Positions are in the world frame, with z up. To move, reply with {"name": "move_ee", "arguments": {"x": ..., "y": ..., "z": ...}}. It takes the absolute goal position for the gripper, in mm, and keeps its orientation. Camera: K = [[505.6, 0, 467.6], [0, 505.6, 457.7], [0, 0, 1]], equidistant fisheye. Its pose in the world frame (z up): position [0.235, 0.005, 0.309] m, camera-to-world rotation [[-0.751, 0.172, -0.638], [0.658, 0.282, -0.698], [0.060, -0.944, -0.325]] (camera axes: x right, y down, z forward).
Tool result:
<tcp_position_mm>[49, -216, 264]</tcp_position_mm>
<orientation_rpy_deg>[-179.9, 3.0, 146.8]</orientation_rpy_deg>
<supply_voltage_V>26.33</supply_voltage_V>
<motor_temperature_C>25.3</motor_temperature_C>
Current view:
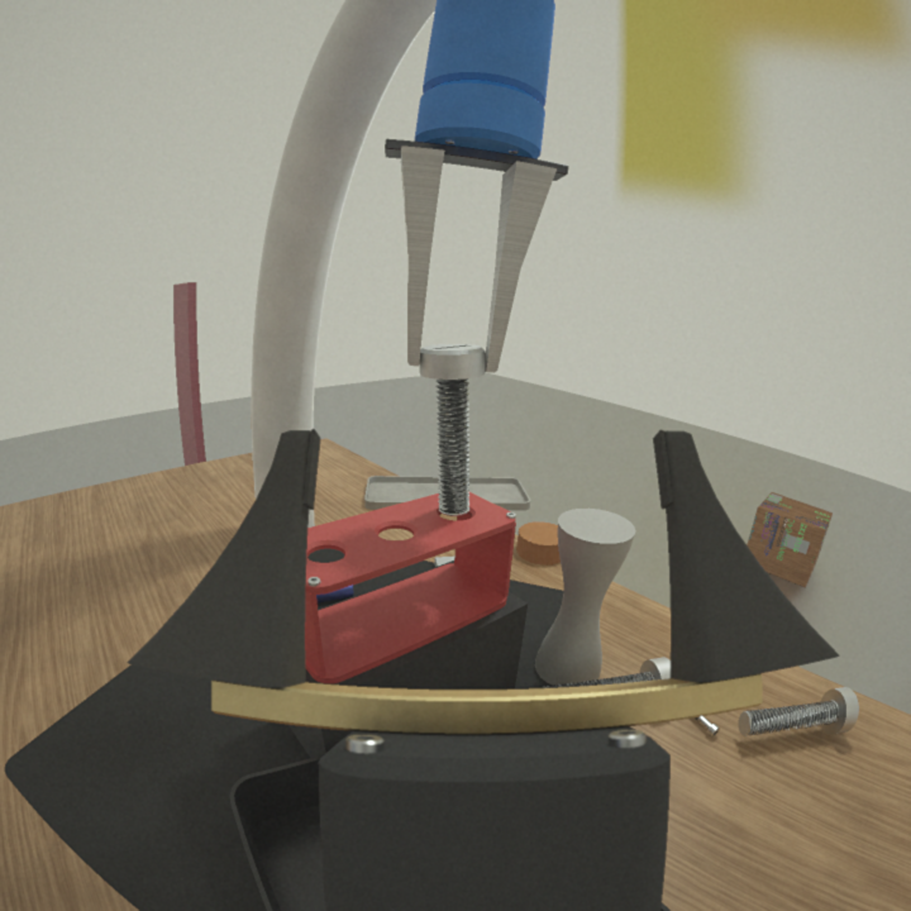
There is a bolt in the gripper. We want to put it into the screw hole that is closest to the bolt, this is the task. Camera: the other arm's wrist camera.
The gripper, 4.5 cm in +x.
{"name": "move_ee", "arguments": {"x": 94, "y": -216, "z": 264}}
